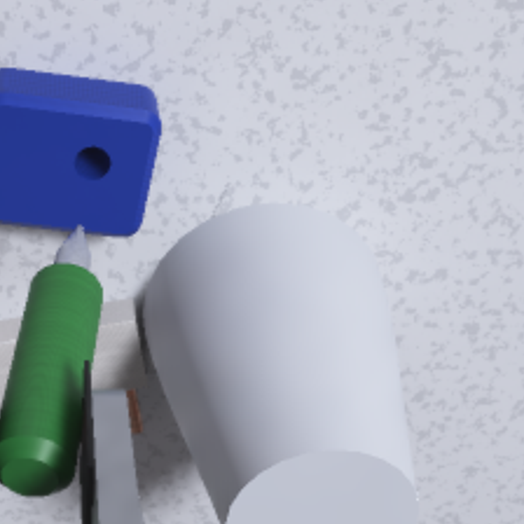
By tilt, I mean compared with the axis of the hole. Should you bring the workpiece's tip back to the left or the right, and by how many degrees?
The left, 8°
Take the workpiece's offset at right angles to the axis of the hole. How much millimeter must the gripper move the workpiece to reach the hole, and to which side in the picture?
3 mm to the right
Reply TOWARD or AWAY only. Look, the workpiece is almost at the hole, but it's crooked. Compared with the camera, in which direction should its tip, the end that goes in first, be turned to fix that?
AWAY
